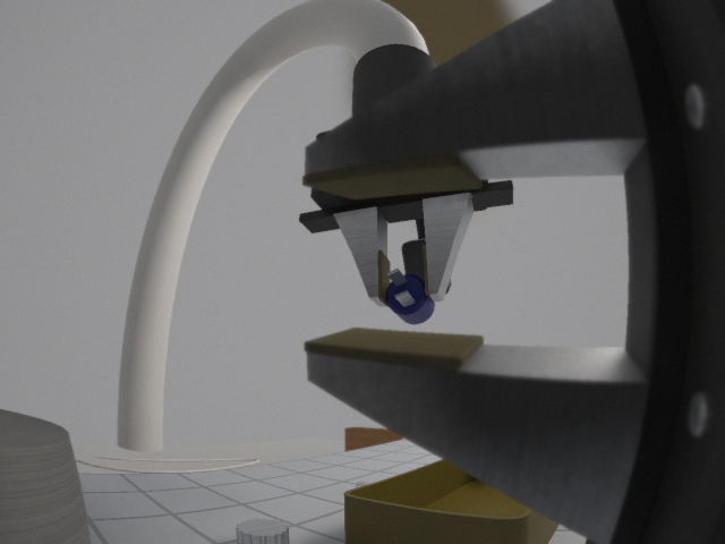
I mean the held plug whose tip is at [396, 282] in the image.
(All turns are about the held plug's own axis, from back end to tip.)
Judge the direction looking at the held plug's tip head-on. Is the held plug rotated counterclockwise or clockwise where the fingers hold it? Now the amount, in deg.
18° counterclockwise

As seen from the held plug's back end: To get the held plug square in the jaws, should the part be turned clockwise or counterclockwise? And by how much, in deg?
18° counterclockwise

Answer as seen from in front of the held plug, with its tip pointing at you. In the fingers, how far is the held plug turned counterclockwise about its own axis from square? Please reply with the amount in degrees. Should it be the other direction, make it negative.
18

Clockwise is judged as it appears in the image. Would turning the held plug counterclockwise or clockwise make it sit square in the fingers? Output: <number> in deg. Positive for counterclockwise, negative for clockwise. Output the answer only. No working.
-18
